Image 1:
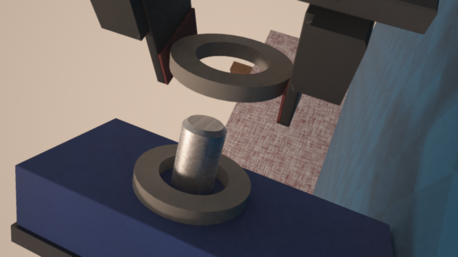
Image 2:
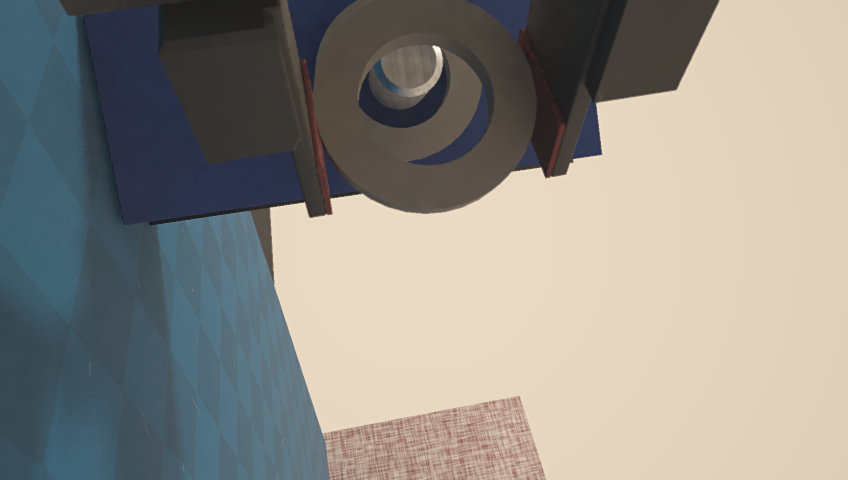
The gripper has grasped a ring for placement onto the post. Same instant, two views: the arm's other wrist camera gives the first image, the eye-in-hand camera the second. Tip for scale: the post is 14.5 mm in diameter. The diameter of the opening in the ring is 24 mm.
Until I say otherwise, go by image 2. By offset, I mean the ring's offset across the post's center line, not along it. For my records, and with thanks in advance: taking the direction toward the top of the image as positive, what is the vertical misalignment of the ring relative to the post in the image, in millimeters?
-11.5 mm
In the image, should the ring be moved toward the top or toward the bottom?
Top
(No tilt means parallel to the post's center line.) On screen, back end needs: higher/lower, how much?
Lower, 11°
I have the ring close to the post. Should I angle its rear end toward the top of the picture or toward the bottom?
Bottom
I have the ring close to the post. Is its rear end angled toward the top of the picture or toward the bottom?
Top
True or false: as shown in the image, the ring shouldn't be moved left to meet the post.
False
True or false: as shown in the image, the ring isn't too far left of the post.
True
